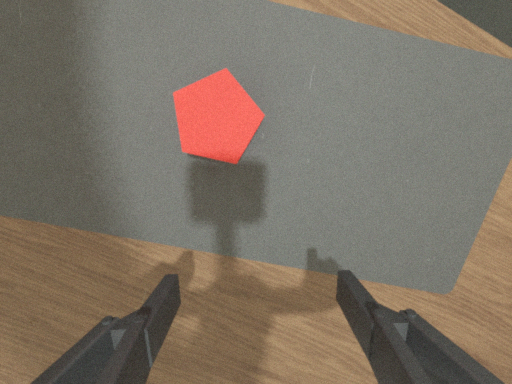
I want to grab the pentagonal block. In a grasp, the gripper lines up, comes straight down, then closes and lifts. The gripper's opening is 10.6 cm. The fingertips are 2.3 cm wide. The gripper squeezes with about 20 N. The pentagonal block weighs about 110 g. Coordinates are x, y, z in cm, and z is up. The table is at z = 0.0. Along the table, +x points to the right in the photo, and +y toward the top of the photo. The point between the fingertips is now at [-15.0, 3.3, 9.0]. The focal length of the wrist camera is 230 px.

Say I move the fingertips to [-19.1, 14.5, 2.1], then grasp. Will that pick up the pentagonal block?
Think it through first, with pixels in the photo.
Open fingertips: [147, 122] and [271, 120]
Their height above the table: 2.1 cm
Way in: clear.
The fingers overlap it by 1.4 cm from their tips.
Width at the pads: 6.9 cm
Once gripped, the pads press on it head-on.
Weight: about 110 g
Center of mass: [219, 121], 0.3 cm horizontally from the middle of where it's gripped
The pads can hold that.
Answer: Yes
